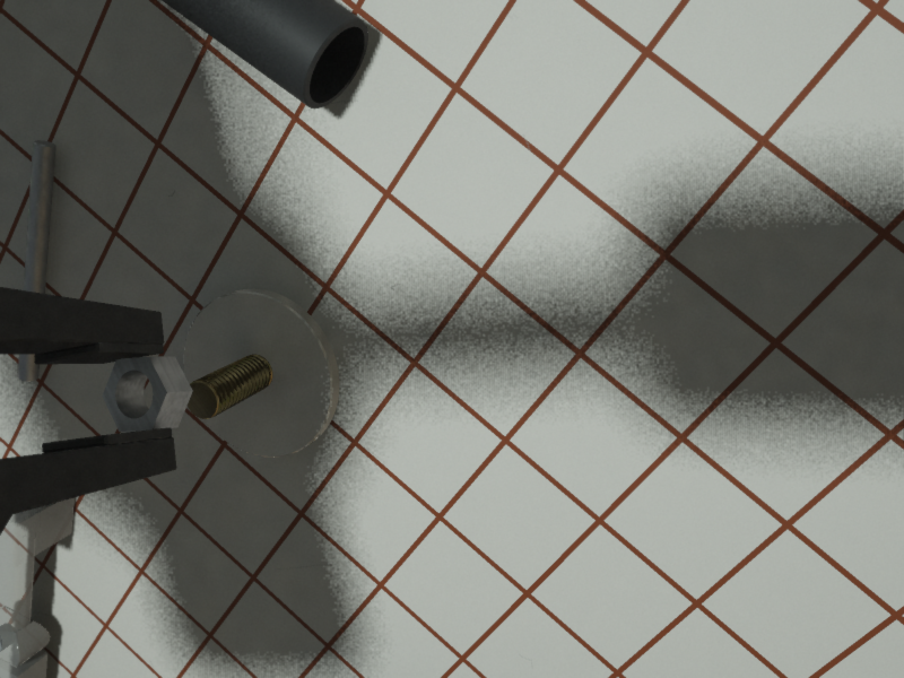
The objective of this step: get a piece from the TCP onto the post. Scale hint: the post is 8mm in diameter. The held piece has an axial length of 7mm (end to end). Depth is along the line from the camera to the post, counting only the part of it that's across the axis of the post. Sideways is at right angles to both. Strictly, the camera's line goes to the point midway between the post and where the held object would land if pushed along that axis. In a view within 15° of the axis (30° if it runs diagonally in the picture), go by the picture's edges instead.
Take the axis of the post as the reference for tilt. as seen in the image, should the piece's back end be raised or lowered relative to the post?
it should be lowered.
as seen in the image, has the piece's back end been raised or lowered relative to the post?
it's been raised.
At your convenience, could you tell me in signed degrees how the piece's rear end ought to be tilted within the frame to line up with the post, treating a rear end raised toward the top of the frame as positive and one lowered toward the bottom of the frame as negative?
-15°
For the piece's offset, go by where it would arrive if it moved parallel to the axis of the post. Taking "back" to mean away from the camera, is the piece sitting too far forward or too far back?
too far back
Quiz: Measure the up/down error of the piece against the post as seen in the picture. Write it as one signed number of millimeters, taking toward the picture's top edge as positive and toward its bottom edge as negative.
+4 mm
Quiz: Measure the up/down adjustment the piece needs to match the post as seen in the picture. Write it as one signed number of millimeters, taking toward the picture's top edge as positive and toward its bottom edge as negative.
-4 mm
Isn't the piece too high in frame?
Yes
